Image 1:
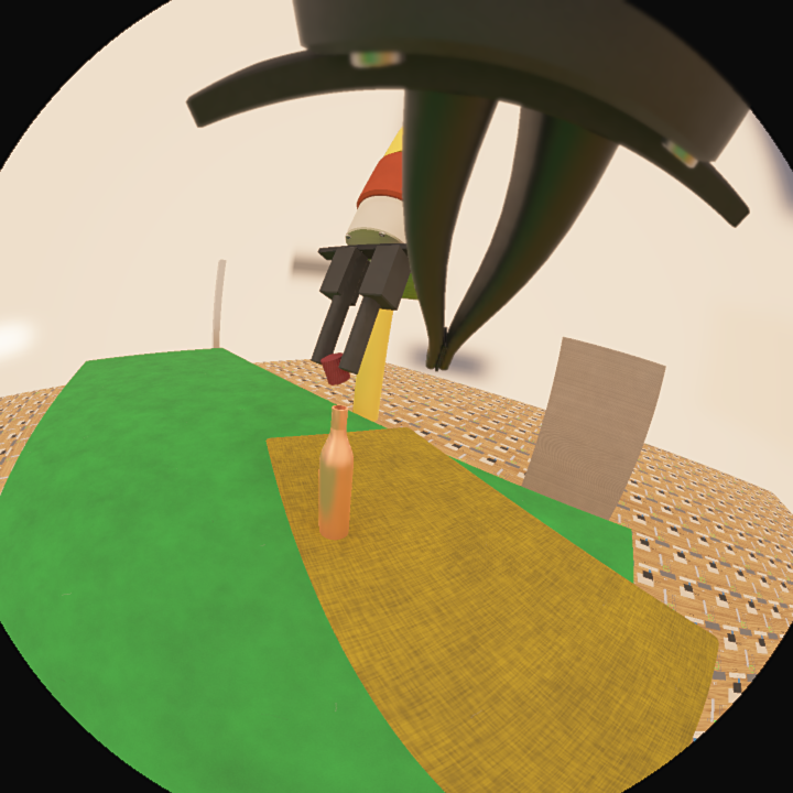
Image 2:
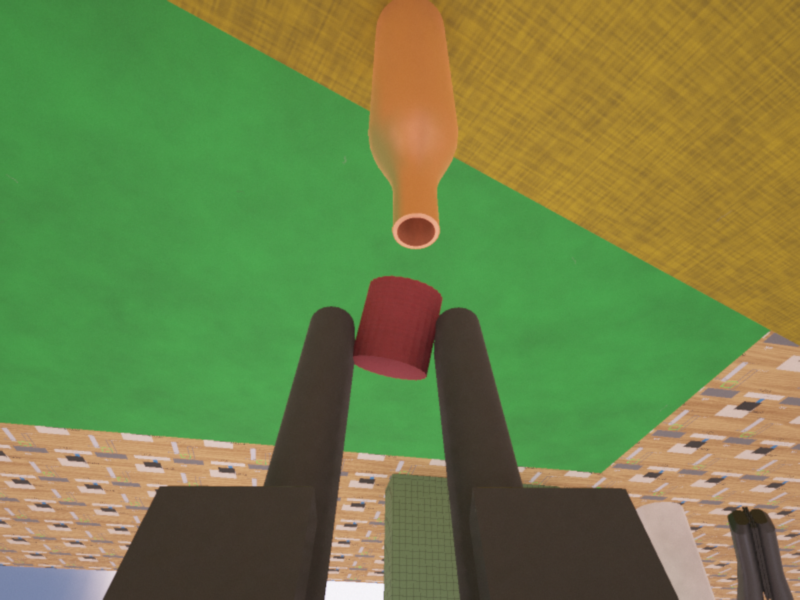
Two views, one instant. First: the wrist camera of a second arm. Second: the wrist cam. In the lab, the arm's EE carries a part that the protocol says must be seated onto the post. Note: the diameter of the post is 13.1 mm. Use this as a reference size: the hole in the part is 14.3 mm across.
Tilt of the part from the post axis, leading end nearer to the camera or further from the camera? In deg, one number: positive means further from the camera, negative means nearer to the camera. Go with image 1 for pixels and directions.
8

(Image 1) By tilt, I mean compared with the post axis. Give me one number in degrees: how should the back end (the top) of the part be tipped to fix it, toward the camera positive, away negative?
-8°

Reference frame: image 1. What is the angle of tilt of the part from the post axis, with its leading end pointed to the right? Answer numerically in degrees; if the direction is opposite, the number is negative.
22

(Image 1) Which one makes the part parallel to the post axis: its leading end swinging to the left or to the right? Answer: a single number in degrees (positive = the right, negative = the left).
-22

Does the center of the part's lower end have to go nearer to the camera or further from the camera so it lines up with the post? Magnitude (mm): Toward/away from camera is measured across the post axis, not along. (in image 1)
1.8 mm nearer

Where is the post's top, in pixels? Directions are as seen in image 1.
[340, 407]

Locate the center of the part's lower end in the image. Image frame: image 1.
[339, 379]

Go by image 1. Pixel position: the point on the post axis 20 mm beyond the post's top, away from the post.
[342, 383]

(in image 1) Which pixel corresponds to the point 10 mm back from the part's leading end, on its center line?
[335, 368]

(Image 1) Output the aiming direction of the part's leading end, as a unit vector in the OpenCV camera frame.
[0.22, 0.87, 0.45]

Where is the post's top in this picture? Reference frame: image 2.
[416, 232]

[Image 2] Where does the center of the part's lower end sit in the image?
[406, 292]

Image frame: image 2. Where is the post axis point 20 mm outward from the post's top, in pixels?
[417, 284]

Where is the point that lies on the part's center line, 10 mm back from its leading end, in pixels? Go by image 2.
[397, 329]

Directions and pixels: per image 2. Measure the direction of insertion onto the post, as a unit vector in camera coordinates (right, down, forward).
[0.00, -0.75, 0.66]

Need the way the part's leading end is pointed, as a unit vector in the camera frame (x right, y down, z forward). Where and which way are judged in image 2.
[0.21, -0.91, 0.35]

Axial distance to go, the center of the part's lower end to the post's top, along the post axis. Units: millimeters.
22.5 mm

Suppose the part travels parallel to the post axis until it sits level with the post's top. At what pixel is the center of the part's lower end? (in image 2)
[405, 232]

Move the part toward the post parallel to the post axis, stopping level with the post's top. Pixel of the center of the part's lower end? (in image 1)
[337, 406]
